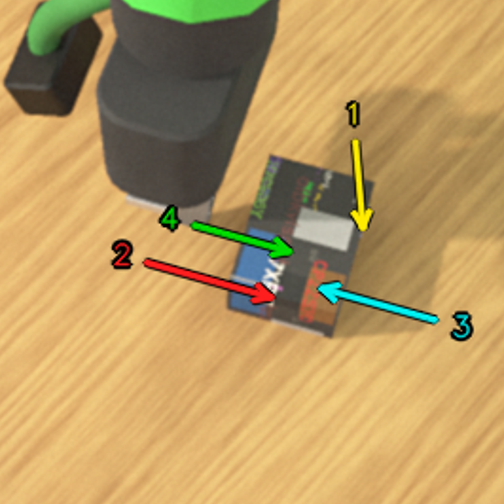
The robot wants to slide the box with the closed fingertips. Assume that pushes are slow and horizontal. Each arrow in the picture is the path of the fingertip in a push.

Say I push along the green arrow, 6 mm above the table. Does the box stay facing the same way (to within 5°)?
Yes.

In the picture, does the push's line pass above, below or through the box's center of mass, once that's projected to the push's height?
Through it

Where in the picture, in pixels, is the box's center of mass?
(300, 245)
